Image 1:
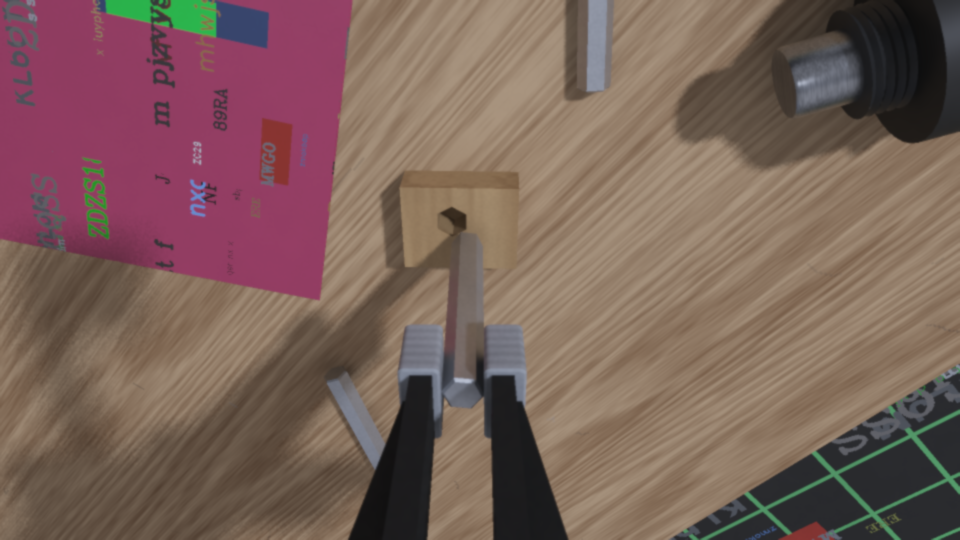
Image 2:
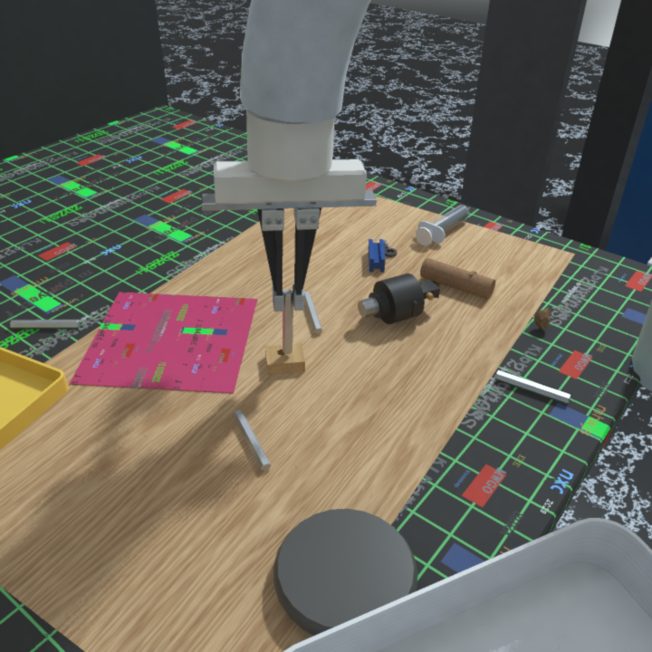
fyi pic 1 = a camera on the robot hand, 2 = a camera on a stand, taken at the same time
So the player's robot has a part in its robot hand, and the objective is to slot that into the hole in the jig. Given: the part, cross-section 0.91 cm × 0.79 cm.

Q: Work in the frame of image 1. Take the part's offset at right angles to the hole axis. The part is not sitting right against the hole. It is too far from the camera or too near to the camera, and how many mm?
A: Too far from the camera, by 4.3 mm.

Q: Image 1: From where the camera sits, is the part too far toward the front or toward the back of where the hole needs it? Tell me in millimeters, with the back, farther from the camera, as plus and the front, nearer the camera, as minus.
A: +4.3 mm

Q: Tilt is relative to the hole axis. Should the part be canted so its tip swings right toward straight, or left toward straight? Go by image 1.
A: Right

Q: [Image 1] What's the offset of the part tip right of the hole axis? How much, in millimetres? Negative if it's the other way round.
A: 5.2

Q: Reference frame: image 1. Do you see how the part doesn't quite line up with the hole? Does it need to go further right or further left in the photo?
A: It needs to go further left.

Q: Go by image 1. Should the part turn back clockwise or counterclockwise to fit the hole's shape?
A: clockwise

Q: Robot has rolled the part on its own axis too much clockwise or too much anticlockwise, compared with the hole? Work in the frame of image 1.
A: anticlockwise

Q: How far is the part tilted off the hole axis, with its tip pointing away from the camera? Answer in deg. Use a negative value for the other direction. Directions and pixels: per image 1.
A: 0.6
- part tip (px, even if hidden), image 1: (467, 243)
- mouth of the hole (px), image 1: (452, 221)
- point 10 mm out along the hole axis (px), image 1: (449, 238)
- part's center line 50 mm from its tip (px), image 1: (464, 350)
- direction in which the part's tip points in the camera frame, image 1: [0.00, -0.52, 0.86]
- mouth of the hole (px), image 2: (282, 352)
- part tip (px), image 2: (287, 351)
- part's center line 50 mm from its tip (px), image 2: (288, 306)
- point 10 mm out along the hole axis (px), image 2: (281, 343)
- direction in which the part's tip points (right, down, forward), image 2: [-0.04, 0.80, 0.59]
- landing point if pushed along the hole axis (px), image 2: (287, 355)
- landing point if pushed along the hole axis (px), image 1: (467, 236)

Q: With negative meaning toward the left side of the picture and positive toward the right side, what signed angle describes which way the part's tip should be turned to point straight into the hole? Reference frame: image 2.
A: +1.8°

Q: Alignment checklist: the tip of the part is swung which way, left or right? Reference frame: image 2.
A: left
